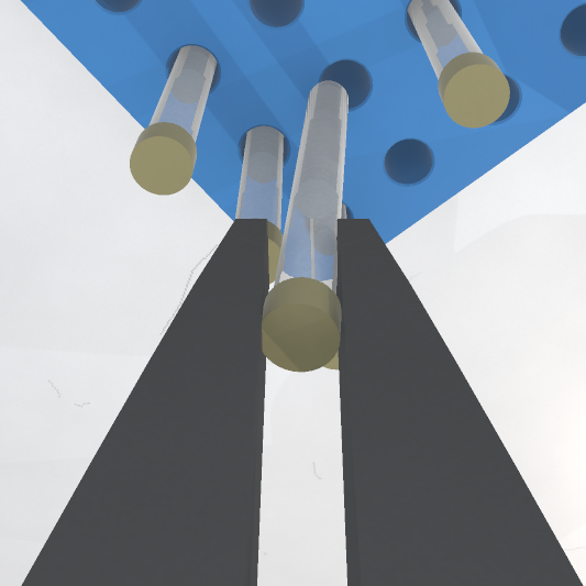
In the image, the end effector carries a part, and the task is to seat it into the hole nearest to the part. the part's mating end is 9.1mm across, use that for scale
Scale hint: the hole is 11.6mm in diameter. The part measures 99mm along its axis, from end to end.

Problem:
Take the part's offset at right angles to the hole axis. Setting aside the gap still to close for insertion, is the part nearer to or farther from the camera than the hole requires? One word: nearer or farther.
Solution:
farther

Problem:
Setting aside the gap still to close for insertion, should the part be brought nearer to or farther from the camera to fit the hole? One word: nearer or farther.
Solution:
nearer

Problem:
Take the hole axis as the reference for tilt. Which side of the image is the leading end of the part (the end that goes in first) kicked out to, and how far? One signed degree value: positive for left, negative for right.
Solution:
-4°

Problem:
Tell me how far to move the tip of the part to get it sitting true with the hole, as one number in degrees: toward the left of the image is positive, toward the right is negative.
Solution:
4°

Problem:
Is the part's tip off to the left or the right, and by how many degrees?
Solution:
The right, 4°

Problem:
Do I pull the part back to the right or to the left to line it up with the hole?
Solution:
right

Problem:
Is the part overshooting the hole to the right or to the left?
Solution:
left
